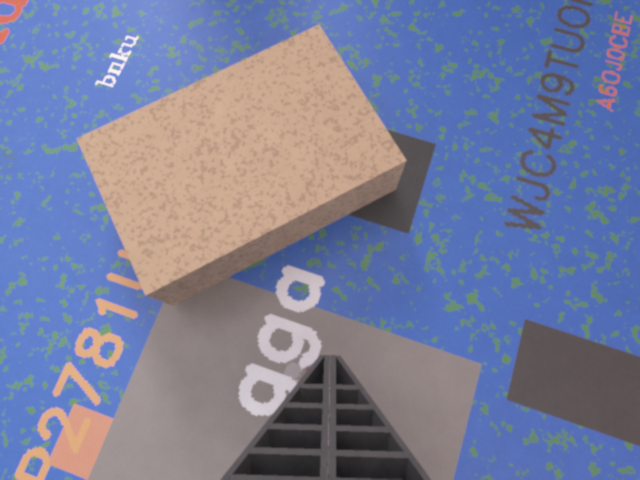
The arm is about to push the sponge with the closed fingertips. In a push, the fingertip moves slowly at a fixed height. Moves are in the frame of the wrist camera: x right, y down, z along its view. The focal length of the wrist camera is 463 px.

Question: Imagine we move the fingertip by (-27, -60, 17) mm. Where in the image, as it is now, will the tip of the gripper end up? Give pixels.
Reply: (259, 204)

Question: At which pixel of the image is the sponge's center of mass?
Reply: (245, 165)

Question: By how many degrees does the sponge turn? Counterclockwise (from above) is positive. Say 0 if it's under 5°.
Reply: 0

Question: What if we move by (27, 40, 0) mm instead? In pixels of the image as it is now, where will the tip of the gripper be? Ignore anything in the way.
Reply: (406, 479)
